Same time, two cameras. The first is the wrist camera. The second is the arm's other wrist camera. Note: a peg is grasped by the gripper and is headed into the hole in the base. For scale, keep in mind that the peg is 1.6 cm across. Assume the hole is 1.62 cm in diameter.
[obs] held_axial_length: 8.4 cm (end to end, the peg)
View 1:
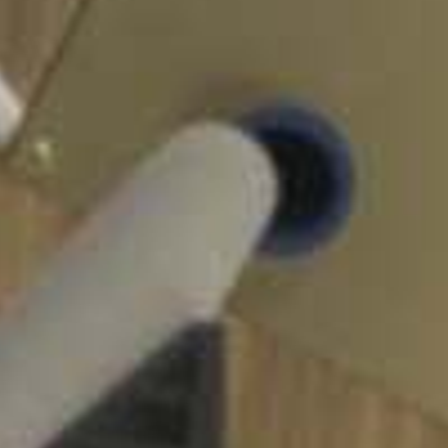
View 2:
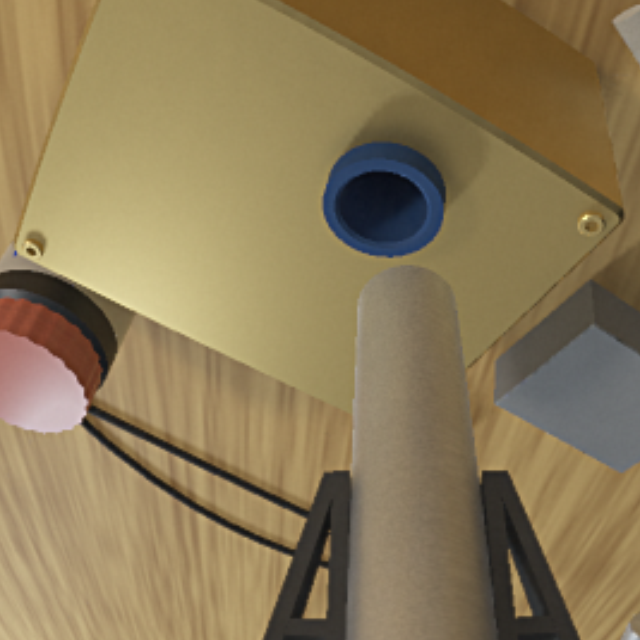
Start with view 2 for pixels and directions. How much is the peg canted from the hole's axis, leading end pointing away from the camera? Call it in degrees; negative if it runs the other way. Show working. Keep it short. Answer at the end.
Leading end at (406, 304)
50 mm back along its center line: (417, 540)
If it were straight, that would be at (366, 575)
The difference has a component of 35.7 px nearer to the camera
At about 4.05 px/mm, that's 35.7 / 4.05 = 8.8 mm
Its rear end leans asin(8.8 / 50) = 10° that way, so its leading end points further from the camera
Answer: 10
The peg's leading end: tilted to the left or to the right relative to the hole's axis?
left
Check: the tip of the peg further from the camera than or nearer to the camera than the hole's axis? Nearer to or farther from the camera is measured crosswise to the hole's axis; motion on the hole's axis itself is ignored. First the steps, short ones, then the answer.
Leading end at (406, 304), hole at (382, 210)
Gap along the axis ≈ 20.9 mm
Pushed straight in, it lands at (418, 227)
Its miss has a component of 11.3 px further from the camera
Scale that way ≈ 4.37 px/mm
Offset = 11.3 / 4.37 = 2.6 mm
Answer: further
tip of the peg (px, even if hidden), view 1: (216, 182)
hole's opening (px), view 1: (279, 183)
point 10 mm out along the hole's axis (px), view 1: (274, 195)
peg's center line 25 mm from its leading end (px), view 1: (159, 256)
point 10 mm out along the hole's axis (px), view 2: (375, 244)
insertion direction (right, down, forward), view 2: [0.12, -0.72, 0.68]
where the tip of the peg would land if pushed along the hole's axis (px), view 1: (234, 160)
